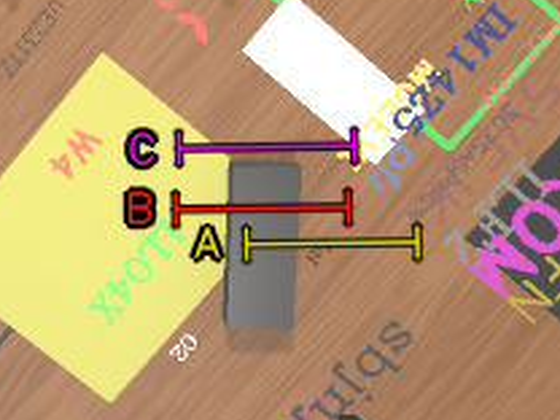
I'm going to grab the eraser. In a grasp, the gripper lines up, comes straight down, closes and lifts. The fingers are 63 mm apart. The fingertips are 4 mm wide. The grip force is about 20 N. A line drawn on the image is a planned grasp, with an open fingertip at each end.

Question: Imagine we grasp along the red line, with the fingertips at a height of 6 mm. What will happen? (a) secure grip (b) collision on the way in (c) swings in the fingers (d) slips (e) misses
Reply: a
